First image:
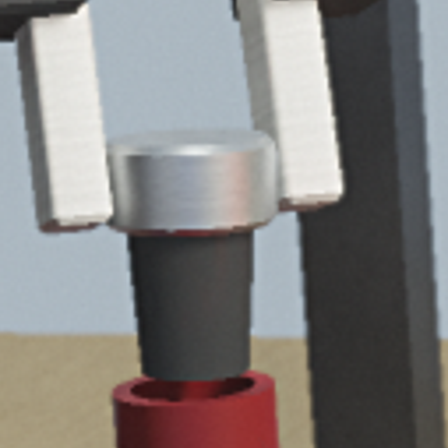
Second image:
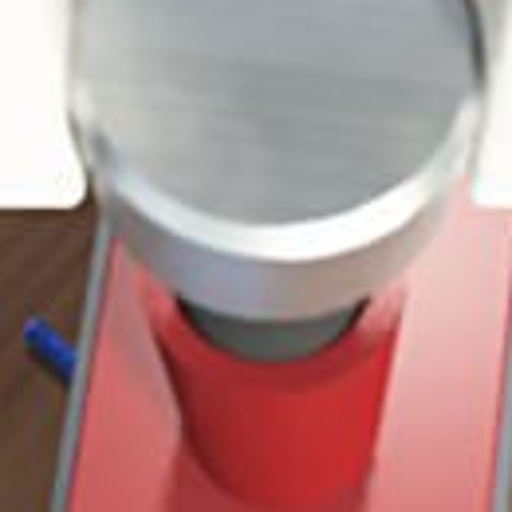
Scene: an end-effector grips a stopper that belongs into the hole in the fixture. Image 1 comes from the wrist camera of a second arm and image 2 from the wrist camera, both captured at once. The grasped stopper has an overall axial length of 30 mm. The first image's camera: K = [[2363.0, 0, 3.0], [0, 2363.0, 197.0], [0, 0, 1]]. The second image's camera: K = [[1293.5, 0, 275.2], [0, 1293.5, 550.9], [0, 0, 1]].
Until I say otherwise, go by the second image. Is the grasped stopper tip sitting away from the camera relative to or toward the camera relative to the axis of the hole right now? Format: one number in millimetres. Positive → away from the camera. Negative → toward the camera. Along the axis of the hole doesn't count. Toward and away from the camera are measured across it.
-2
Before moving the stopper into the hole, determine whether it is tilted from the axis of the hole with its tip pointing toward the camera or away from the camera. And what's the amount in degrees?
0 degrees
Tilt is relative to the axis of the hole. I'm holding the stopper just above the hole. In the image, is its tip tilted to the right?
No
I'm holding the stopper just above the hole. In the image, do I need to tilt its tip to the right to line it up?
Yes
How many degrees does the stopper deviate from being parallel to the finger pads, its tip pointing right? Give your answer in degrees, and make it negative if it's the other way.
-1
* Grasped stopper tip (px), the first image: [195, 369]
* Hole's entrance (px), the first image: [192, 386]
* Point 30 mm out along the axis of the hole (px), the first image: [174, 158]
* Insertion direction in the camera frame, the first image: [0.09, 0.99, 0.13]
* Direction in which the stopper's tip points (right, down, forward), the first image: [0.05, 0.99, 0.13]
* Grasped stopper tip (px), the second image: [271, 273]
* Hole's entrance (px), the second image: [272, 263]
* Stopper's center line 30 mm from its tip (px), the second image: [277, 49]
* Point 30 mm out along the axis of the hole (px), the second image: [256, 42]
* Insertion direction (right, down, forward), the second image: [0.03, 0.19, 0.98]
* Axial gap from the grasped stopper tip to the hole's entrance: 3 mm
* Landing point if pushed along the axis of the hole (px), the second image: [272, 286]
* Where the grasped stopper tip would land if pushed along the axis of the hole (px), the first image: [196, 389]
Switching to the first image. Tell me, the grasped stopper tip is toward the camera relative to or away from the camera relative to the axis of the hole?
Toward
